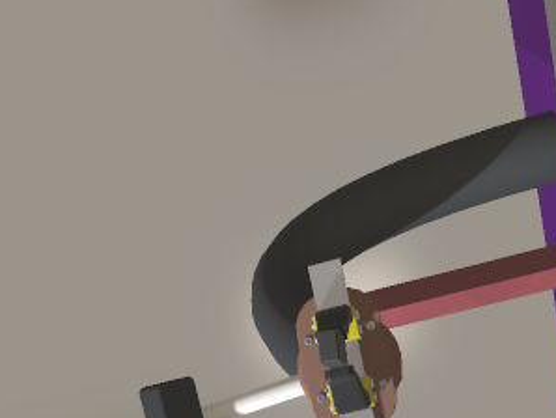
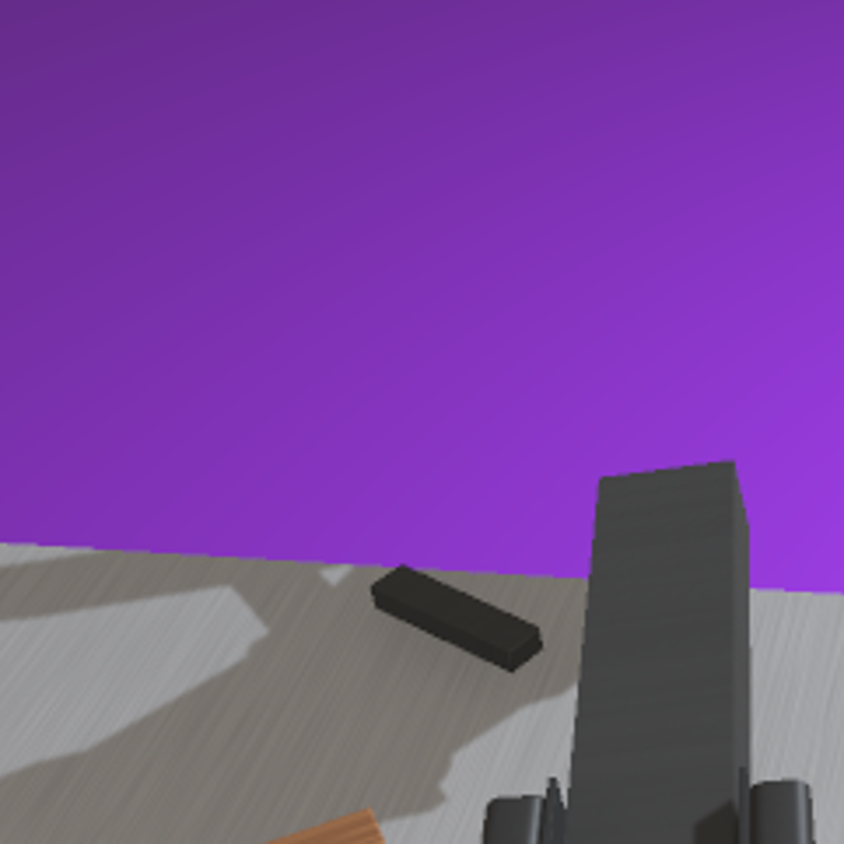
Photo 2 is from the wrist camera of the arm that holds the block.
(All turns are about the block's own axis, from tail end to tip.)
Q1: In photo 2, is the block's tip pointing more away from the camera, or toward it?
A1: Away

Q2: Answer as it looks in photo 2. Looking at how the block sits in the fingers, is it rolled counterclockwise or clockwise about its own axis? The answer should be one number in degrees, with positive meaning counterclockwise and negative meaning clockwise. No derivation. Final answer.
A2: 6
